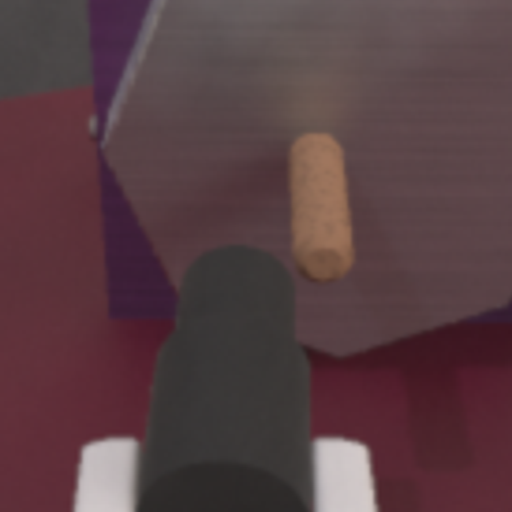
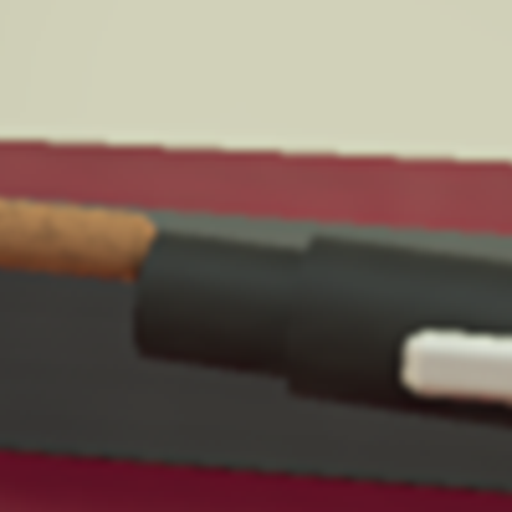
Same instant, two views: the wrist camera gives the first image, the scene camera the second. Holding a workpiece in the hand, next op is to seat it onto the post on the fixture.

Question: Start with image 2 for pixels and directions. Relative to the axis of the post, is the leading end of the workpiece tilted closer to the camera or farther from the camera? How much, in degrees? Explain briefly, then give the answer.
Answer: If it were straight, the workpiece would be seen about 80° from end-on
It's seen about 79° from end-on
Its back end leans 80 - 79 = 1° closer to the camera, so its leading end points farther from the camera
=> 1° farther
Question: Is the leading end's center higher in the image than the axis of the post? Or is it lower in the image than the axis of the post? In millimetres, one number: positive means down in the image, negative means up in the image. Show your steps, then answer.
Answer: Leading end at [149, 293], post at [151, 249]
Gap along the axis ≈ 2.4 mm
Pushed straight on, it lands at [130, 291]
Its miss has a component of 43.4 px down in the image
Scale that way ≈ 7.7 px/mm
Offset = 43.4 / 7.7 = 5.6 mm
=> 5.6
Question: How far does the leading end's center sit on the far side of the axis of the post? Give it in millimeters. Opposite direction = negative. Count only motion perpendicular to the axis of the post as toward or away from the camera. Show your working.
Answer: Image 2: leading end at [149, 293], post at [151, 249]
Image 1: leading end at [237, 292], post at [323, 263]
Let g be the gap along the axis, d the offset away from image 2's camera, and s the offset downward in image 2
s ≈ 5.6 mm
In image 2 it looks 0.3 mm out along the axis: 0.98 g + 0.18 d = 0.3
In image 1 it looks -12.8 mm across the axis (right is positive): 0.96 d - 0.28 s = -12.8
Solving: g = 2.5 mm, d = -11.7 mm
=> -11.7
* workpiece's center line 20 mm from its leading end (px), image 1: [232, 376]
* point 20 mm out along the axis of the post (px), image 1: [330, 341]
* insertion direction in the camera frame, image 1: [0.02, -0.64, 0.77]
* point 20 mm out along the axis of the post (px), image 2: [307, 265]
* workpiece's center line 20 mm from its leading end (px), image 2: [306, 315]
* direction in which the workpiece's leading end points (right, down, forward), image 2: [-0.90, -0.15, 0.42]
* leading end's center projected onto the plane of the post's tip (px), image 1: [237, 283]
